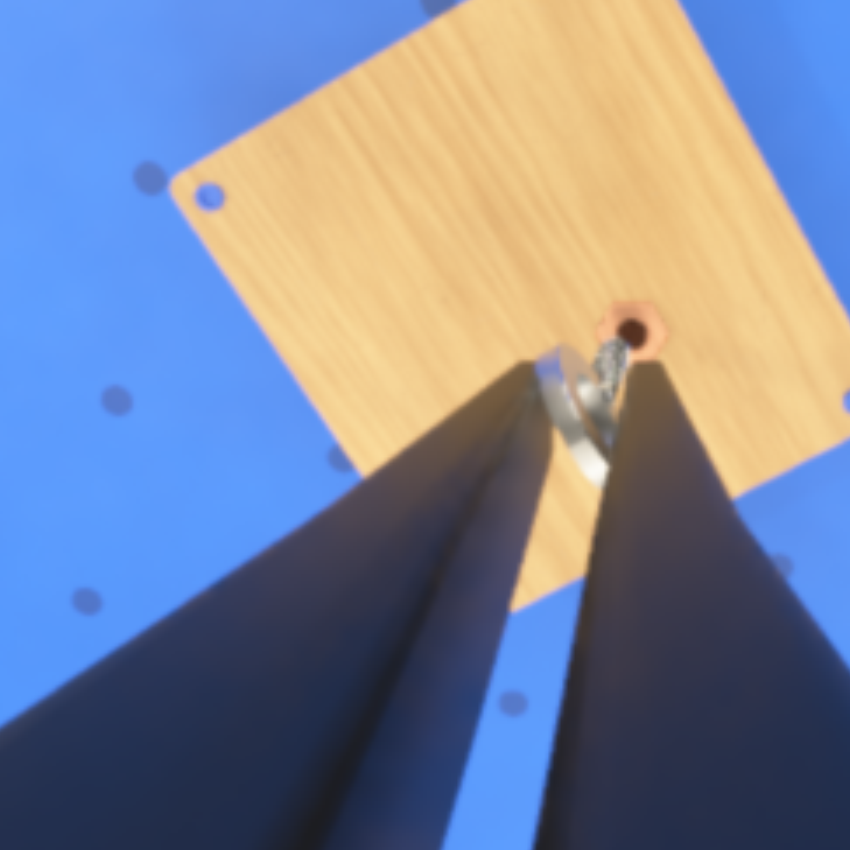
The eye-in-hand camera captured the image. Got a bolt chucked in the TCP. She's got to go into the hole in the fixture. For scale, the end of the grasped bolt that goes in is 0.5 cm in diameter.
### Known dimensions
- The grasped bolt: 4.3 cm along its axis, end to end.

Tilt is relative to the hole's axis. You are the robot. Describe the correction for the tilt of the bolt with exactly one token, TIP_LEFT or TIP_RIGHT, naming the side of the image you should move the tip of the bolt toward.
TIP_LEFT

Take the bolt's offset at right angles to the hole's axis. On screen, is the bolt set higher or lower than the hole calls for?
higher

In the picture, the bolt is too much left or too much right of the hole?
Too much left

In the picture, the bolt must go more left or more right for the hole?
More right

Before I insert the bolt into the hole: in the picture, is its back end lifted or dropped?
Lifted

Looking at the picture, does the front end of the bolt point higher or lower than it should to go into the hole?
lower

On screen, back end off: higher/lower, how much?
Higher, 2°
